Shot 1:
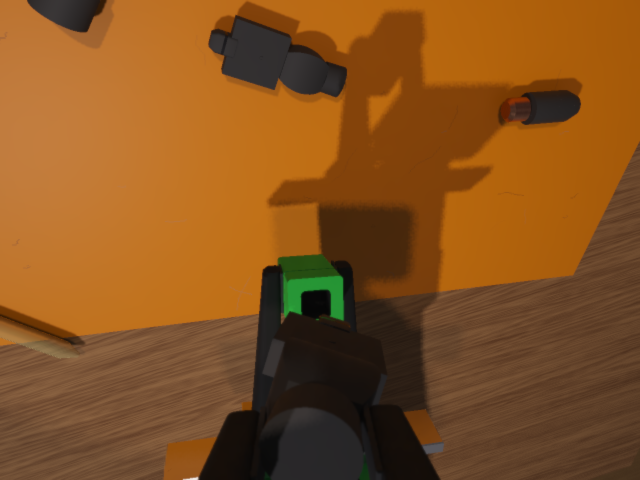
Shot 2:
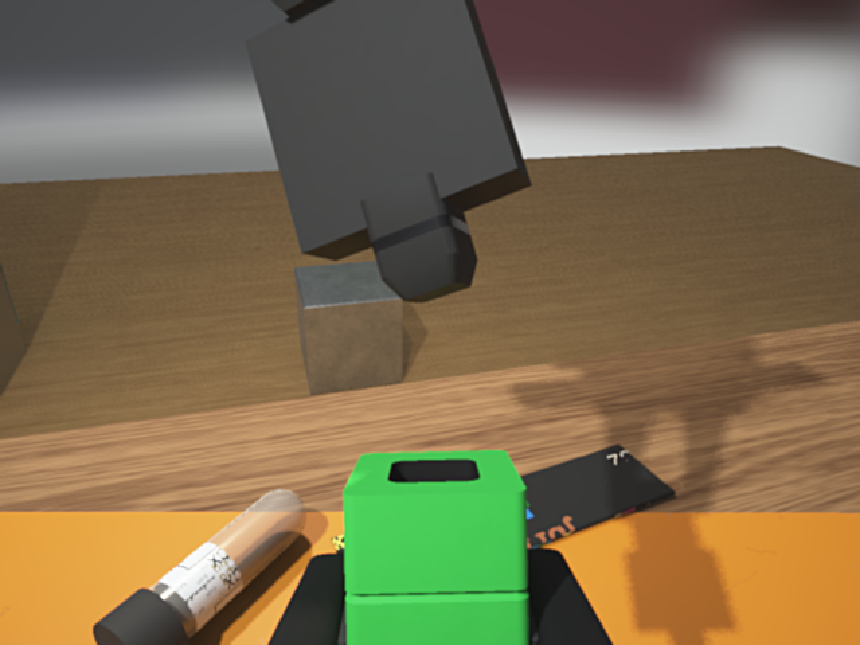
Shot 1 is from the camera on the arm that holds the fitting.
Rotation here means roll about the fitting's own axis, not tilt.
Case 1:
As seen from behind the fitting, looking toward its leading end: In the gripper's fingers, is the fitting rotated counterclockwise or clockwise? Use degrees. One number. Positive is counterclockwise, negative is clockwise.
-19
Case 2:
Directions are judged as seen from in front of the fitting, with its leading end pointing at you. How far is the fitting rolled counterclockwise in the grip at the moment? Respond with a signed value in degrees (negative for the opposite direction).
19
